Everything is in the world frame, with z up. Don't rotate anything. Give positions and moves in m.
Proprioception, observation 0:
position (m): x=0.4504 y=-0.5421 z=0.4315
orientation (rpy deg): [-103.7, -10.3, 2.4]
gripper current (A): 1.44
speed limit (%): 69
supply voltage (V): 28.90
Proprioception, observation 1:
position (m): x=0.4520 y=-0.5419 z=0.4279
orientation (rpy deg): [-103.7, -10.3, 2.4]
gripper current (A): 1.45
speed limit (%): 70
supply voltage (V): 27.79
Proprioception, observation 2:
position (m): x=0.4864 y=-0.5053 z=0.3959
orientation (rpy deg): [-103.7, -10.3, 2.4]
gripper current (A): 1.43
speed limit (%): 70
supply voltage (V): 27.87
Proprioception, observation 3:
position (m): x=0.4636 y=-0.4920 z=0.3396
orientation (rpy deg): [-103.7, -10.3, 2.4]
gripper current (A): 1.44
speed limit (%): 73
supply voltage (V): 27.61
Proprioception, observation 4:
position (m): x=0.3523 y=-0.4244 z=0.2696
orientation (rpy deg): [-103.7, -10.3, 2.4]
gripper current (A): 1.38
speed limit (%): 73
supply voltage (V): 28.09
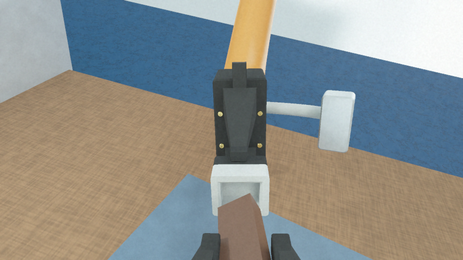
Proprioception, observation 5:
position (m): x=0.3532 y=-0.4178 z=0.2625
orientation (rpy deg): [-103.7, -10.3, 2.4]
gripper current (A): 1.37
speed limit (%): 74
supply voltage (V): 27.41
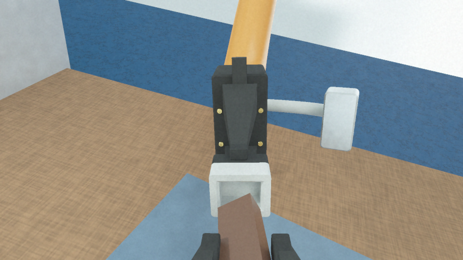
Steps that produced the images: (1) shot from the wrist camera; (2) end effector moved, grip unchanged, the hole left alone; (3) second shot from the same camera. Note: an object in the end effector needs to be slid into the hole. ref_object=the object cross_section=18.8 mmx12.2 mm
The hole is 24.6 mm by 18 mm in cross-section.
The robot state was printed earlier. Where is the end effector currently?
x=0.3532 y=-0.4178 z=0.2625

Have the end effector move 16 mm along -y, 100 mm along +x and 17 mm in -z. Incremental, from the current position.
x=0.1000 y=-0.0160 z=-0.0170

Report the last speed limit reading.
74%
